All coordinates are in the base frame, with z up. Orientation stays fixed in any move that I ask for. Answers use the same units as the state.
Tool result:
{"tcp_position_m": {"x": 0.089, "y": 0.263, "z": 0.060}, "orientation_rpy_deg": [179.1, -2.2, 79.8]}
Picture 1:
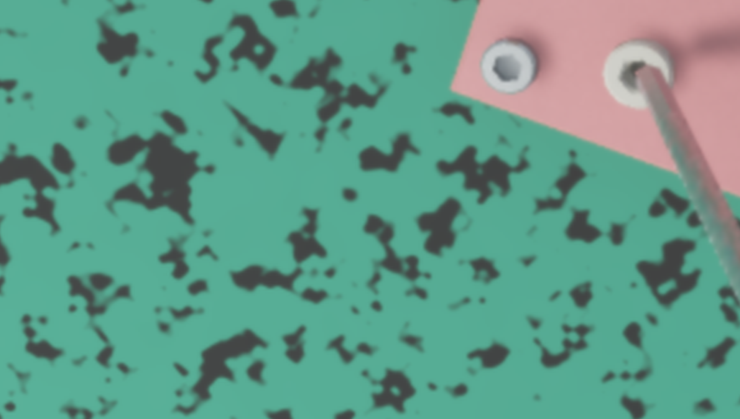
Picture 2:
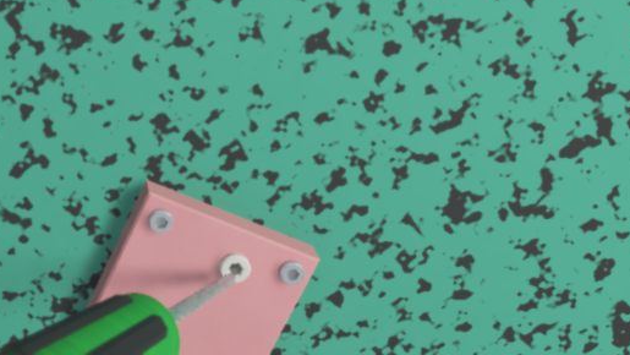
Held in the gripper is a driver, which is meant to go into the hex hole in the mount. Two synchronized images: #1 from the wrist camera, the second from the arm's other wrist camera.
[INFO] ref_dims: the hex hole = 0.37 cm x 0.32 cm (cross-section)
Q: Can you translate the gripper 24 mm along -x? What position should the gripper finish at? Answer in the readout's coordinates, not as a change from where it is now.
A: {"x": 0.065, "y": 0.263, "z": 0.060}
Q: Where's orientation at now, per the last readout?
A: [179.1, -2.2, 79.8]
